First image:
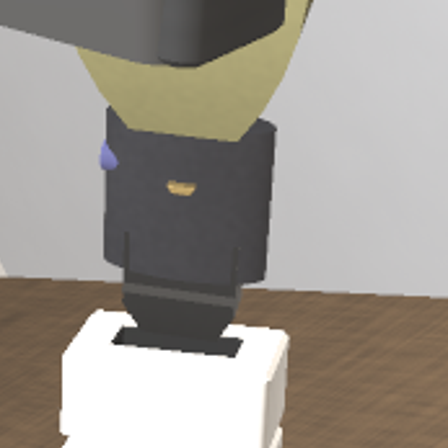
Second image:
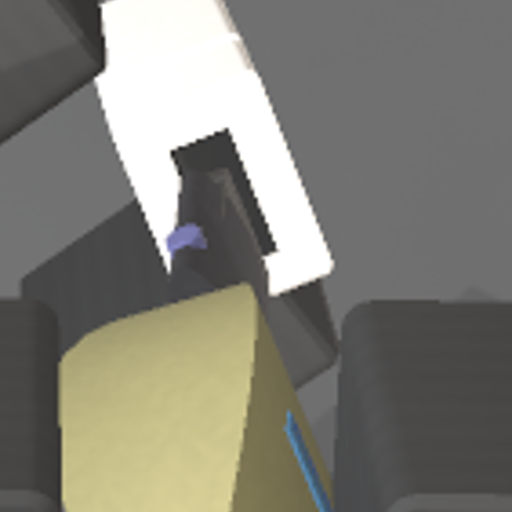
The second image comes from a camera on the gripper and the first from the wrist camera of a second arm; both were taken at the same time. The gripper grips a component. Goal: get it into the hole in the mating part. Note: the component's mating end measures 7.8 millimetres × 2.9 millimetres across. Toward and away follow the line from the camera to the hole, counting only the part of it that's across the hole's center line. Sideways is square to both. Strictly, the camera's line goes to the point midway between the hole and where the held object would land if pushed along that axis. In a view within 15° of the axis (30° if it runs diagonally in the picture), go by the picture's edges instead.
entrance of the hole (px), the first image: x=177, y=341
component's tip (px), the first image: x=180, y=328
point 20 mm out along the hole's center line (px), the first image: x=190, y=63
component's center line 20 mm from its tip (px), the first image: x=192, y=71
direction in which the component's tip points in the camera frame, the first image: [0.01, 0.85, 0.53]
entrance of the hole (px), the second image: x=224, y=201
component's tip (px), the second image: x=227, y=210
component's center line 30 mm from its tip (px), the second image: x=204, y=489
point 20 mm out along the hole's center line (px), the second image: x=277, y=338
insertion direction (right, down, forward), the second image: [-0.04, -0.33, 0.94]
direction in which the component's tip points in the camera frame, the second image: [0.13, -0.43, 0.89]
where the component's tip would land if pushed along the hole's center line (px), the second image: x=225, y=204
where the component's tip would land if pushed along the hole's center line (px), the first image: x=180, y=341

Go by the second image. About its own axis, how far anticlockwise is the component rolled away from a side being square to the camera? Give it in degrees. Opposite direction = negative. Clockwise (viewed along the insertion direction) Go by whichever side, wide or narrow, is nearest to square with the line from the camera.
24

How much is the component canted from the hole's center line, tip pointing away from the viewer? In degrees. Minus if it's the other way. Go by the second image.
-3

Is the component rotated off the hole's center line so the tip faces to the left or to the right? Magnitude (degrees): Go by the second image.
right, 12 deg

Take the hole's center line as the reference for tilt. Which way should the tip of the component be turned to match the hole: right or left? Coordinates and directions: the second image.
Left

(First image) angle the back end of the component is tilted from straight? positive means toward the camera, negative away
+12°

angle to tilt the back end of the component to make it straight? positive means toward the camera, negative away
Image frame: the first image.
-12°
